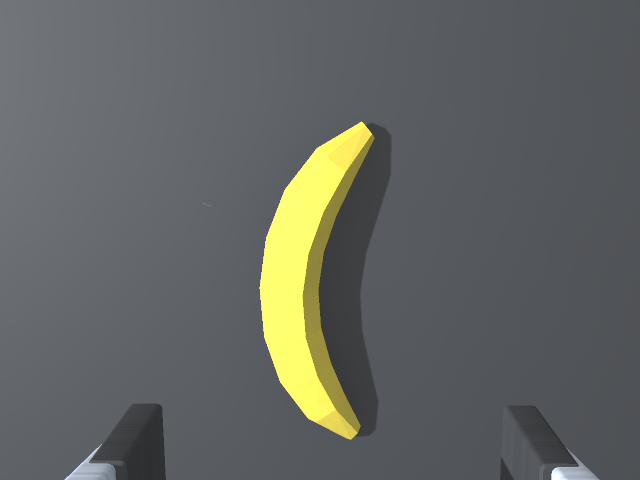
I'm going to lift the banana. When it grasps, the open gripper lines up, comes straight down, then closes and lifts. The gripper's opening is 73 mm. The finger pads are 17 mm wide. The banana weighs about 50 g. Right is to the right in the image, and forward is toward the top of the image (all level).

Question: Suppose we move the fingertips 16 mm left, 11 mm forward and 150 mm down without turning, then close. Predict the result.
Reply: It's held firmly, and lifts cleanly.
